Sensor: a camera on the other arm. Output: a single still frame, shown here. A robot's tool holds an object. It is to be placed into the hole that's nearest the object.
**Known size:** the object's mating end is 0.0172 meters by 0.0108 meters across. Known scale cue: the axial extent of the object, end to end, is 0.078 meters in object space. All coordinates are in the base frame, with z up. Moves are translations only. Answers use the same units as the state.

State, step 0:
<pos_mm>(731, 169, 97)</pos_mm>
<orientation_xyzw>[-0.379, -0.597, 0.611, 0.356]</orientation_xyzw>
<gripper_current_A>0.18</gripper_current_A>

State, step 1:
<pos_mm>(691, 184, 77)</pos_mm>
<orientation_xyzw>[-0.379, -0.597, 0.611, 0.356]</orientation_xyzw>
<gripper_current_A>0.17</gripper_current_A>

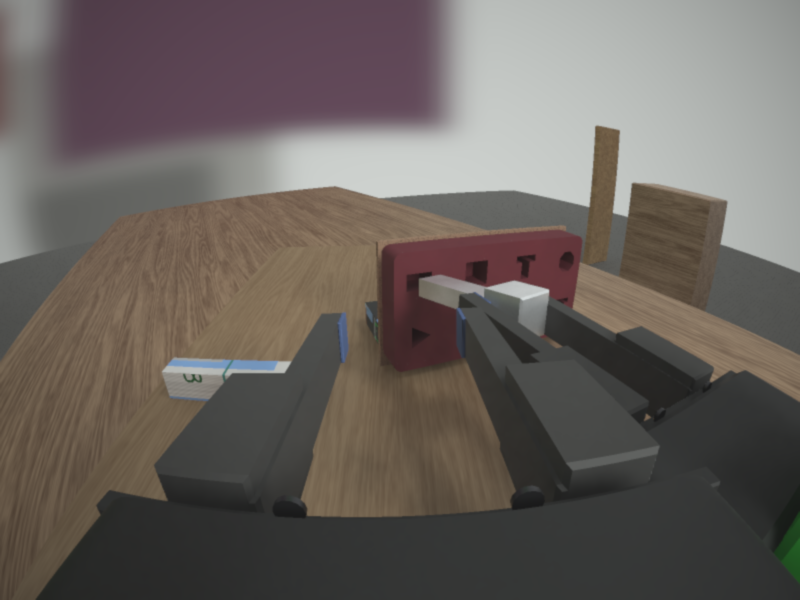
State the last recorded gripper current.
0.17 A
